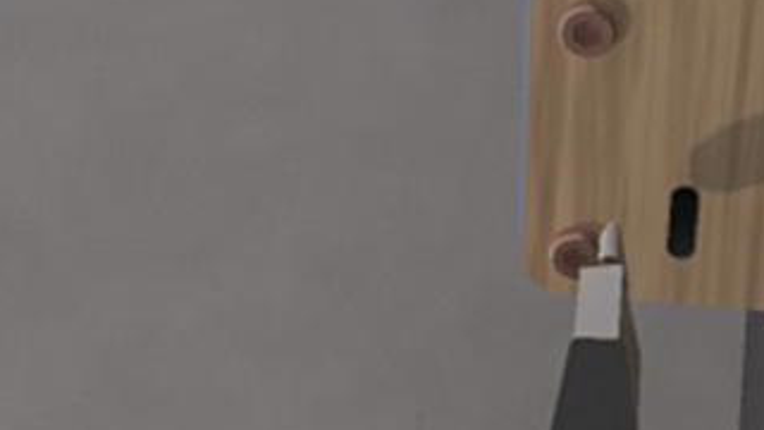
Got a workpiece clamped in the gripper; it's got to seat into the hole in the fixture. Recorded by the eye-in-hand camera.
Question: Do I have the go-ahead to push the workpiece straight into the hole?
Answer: No. Swing the workpiece's rear end 2 degrees to the left and 6 degrees nearer to the camera, pivoting on its tip. Twist it 12 degrees clockwise, as seen from its rear end. Shift the workpiece 6.2 mm to the right and 2.2 mm further from the camera. Then slide it straight in.
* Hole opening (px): (683, 222)
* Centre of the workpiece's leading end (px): (616, 239)
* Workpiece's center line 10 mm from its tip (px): (611, 315)
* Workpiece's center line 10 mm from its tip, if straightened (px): (607, 306)
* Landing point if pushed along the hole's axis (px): (622, 197)
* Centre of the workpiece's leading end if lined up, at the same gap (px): (680, 265)
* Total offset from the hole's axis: 6.6 mm
